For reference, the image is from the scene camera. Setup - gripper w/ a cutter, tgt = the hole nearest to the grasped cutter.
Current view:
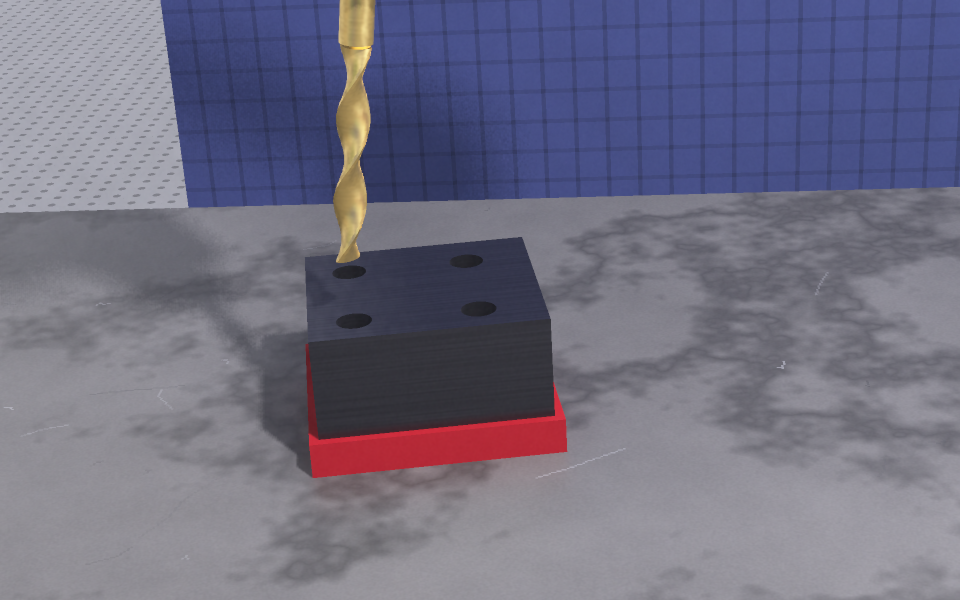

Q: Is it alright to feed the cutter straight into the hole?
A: Not yet. Tilt the cutter's top 7.1° left, pivoting on its lower end. Move the cutter 0.9 mm to the near side. Then slide it straight in.
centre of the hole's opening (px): (353, 321)
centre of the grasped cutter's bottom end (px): (348, 258)
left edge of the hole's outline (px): (335, 322)
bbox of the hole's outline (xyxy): [335, 313, 372, 328]
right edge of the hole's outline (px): (372, 319)
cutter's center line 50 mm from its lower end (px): (355, 49)
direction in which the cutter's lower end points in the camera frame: [-0.06, 0.92, 0.38]
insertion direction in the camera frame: [0.06, 0.91, 0.41]
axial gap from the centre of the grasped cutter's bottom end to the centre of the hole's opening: 15.8 mm
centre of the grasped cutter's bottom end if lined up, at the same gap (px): (348, 259)
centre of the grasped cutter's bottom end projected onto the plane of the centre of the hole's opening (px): (353, 319)
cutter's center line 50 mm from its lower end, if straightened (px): (328, 51)
